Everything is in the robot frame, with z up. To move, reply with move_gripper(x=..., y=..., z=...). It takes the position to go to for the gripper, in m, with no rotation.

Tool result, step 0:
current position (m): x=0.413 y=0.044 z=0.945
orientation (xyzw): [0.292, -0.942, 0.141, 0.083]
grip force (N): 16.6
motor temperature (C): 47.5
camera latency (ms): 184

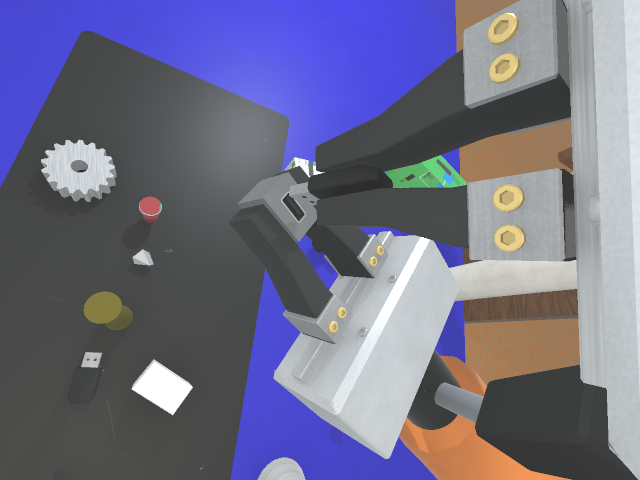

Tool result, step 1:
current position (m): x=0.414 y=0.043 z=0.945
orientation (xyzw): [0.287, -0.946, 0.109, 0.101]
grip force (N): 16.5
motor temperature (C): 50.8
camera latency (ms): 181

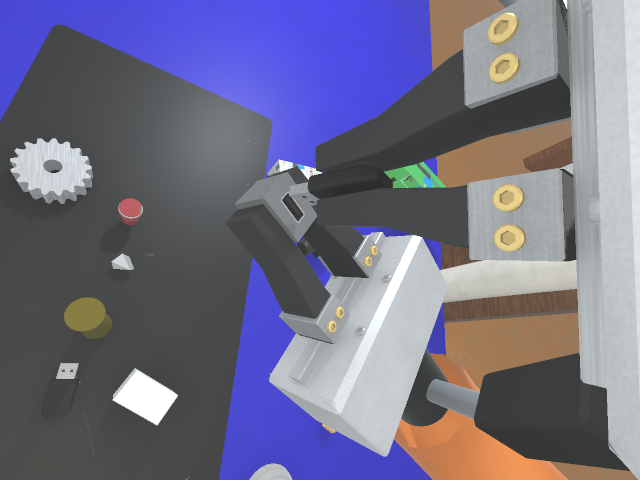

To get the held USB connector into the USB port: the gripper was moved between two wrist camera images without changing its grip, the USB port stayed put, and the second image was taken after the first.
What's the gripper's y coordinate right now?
0.043 m
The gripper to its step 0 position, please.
move_gripper(x=0.413, y=0.044, z=0.945)
